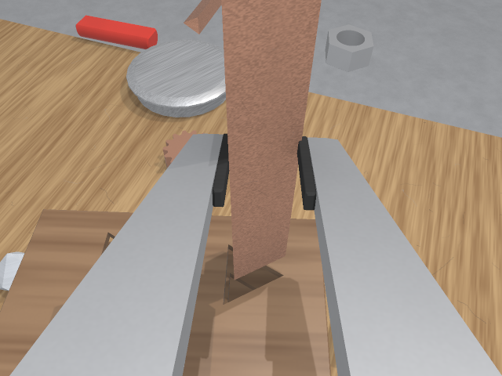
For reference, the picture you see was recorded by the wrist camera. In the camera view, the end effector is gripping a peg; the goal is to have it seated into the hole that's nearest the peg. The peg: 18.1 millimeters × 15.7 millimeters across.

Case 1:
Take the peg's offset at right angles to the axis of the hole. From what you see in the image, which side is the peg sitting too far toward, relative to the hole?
The right
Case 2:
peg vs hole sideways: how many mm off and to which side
2.3 mm, right
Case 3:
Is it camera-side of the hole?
No.
